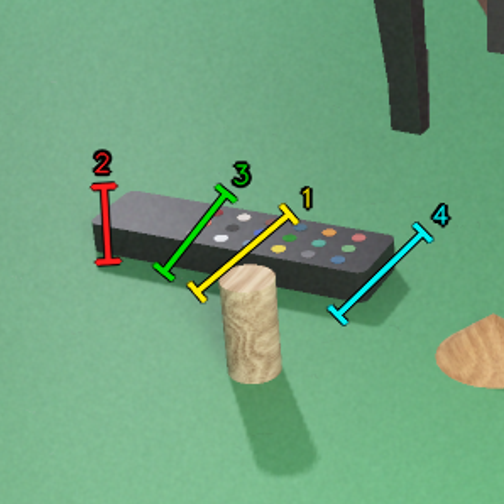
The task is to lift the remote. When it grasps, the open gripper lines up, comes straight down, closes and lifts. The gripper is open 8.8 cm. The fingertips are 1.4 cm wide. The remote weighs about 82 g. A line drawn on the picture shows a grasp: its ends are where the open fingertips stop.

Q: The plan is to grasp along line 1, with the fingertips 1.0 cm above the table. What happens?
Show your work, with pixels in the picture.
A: Open fingertips: [197, 292] and [289, 214]
Way in: clear.
The fingers overlap it by 0.6 cm from their tips.
Width at the pads: 4.0 cm
Once gripped, the pads press on it head-on.
Weight: about 82 g
Center of mass: [240, 243], 0.9 cm horizontally from the middle of where it's gripped
The pads can hold that.
Answer: It's held firmly, and lifts cleanly.
